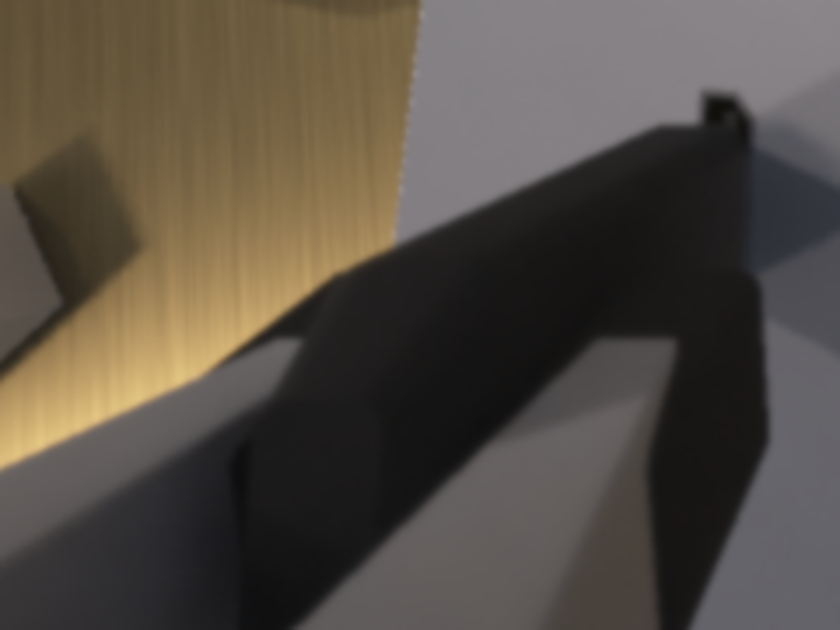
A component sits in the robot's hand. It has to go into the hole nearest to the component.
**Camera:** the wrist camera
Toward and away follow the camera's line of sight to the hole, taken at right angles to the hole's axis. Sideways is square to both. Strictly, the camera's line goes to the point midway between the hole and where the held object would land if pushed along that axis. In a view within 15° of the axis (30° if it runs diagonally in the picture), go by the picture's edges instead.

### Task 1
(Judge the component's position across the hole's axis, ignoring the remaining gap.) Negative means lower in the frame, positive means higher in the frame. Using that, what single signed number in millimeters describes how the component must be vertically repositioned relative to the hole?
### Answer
+3.8 mm

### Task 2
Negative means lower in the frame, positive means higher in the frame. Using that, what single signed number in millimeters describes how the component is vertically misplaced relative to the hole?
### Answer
-3.8 mm

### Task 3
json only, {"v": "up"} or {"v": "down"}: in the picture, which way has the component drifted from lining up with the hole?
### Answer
{"v": "down"}

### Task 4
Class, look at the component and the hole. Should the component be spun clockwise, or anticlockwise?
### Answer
clockwise

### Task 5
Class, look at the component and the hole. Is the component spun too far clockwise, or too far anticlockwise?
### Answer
anticlockwise

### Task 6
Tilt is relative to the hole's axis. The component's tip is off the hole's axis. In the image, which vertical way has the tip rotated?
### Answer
Up

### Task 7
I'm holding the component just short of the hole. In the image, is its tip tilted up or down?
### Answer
Up

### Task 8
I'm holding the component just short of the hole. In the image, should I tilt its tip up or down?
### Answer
Down

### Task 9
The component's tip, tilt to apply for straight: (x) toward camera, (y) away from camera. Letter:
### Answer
x

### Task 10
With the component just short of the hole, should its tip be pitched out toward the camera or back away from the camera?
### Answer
Out toward the camera

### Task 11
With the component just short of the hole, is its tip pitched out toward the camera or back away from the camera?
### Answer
Back away from the camera
